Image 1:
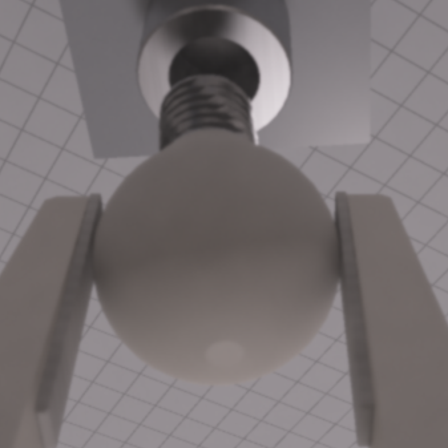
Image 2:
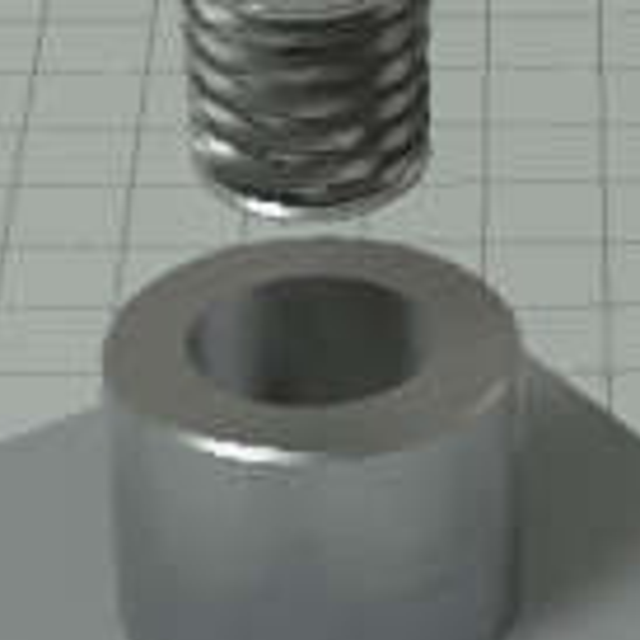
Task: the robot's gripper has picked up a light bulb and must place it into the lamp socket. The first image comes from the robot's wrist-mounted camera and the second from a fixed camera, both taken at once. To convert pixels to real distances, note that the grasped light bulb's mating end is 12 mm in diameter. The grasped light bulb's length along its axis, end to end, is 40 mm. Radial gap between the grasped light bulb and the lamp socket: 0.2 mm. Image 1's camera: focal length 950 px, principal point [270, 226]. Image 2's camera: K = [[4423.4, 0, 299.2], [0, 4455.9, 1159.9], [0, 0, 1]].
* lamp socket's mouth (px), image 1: [214, 78]
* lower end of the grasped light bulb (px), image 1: [205, 112]
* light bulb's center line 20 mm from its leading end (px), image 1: [213, 216]
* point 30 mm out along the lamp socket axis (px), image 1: [205, 219]
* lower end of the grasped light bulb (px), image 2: [310, 158]
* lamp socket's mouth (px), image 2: [311, 340]
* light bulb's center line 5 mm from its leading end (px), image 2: [307, 68]
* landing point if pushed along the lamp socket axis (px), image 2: [315, 329]
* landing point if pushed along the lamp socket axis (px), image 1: [208, 74]
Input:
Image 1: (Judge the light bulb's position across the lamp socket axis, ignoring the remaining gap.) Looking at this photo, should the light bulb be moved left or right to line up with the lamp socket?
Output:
It should be moved right.
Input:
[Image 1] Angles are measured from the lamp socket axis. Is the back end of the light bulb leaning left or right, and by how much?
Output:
Right, 5°
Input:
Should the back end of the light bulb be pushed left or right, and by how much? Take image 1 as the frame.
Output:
Left, 5°
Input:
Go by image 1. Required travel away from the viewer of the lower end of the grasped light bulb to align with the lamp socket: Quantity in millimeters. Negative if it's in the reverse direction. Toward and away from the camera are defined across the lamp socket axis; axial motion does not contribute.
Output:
+1
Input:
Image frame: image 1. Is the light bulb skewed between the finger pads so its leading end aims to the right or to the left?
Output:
left
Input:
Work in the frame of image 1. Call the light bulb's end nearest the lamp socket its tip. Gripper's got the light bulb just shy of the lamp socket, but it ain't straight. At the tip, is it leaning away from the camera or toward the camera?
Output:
Toward
